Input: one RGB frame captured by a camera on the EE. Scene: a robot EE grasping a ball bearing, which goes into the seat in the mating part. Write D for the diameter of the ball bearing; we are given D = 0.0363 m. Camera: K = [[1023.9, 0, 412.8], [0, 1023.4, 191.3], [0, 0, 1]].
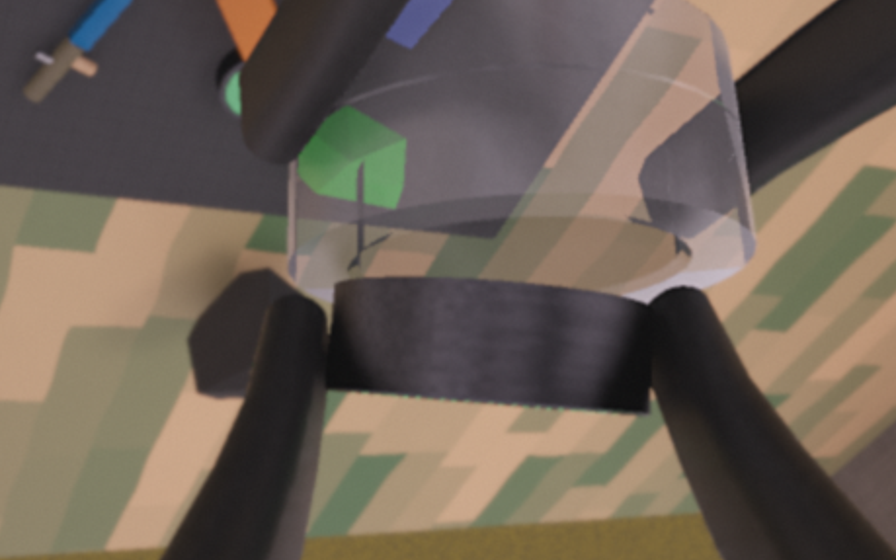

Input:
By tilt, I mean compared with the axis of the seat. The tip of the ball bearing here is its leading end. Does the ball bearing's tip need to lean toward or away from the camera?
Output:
It needs to lean away from the camera.

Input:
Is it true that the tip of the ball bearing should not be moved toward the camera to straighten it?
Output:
Yes

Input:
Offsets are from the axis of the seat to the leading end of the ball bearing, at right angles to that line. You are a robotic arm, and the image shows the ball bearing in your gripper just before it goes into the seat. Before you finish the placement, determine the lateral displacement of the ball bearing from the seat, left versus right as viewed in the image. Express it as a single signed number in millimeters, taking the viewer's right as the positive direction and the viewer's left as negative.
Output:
-3.1 mm

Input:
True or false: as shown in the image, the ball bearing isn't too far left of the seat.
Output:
False

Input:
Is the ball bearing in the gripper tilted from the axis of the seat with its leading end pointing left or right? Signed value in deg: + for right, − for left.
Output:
+6.6

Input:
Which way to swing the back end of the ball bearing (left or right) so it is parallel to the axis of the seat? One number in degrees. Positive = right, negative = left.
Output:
+6.6
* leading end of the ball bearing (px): (491, 299)
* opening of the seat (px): (517, 270)
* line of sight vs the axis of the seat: 74.7 deg
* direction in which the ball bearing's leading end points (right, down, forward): [0.08, -0.98, 0.20]
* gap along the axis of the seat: 3.5 mm
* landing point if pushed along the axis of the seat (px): (490, 269)
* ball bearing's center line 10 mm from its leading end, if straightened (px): (495, 386)
